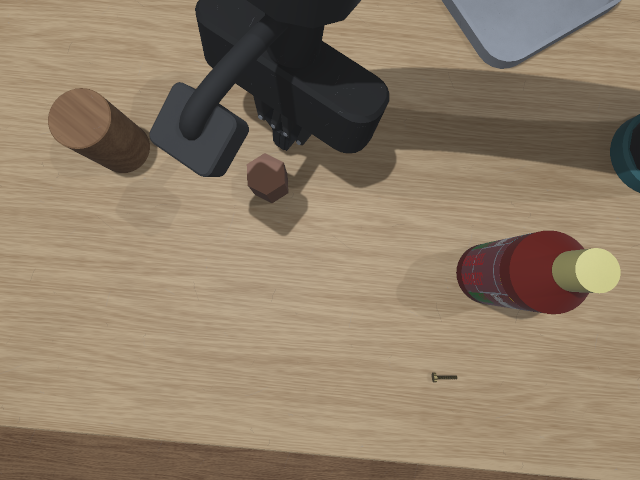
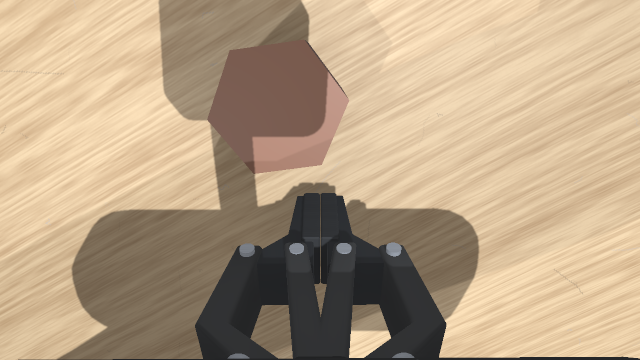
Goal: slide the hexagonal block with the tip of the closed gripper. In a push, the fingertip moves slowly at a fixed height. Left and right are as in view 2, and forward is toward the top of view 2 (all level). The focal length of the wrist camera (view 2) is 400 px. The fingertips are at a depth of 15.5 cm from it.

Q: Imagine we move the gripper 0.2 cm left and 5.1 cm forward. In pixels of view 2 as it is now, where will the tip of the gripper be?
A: [315, 80]

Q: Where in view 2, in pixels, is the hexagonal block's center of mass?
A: [283, 101]

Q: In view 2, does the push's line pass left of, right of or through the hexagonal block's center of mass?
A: Right of it

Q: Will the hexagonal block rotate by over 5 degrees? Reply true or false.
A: true
